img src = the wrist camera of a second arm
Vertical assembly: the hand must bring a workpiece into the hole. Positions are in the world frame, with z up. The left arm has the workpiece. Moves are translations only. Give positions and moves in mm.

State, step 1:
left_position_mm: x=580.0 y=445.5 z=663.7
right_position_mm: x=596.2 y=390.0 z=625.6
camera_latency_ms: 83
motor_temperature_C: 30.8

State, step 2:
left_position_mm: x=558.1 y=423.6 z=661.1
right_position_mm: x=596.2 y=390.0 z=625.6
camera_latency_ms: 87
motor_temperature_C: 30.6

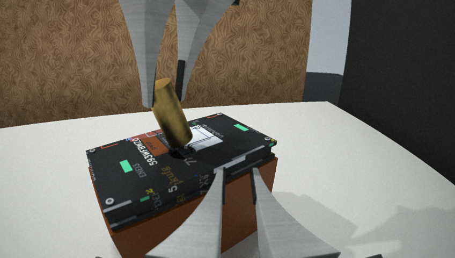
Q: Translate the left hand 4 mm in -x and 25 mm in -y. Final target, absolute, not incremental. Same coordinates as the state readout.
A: x=554.1 y=398.6 z=661.1
